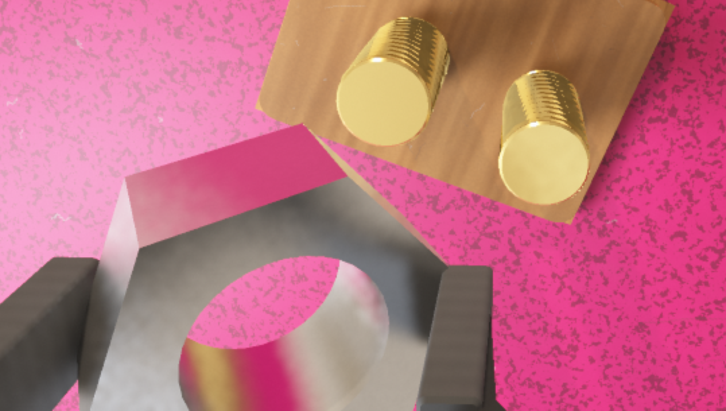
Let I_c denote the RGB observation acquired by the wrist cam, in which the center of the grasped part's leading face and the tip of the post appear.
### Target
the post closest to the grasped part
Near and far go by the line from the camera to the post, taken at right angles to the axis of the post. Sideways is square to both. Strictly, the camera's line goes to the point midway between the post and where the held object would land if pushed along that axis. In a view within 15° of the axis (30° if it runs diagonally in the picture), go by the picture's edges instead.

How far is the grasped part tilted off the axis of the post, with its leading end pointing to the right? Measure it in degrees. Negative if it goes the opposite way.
-25

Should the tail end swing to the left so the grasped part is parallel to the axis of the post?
Yes

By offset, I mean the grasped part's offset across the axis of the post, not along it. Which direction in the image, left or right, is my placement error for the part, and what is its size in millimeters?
Left, 4.7 mm

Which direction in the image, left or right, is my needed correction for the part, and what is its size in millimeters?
Right, 4.7 mm

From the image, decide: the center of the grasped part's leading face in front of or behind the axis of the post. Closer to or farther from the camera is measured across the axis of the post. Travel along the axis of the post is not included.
In front

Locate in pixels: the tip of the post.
(383, 104)

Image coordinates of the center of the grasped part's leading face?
(254, 270)

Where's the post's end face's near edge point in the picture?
(405, 67)

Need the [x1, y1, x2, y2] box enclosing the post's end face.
[338, 61, 428, 145]

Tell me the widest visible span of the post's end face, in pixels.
91

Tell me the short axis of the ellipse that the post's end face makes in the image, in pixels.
83

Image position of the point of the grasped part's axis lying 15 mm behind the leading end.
(280, 326)

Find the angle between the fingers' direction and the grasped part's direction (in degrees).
30

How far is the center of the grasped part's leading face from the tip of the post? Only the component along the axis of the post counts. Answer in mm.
82.6 mm

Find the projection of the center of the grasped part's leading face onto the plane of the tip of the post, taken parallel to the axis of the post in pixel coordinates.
(370, 87)

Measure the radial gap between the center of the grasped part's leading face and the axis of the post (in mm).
5.2
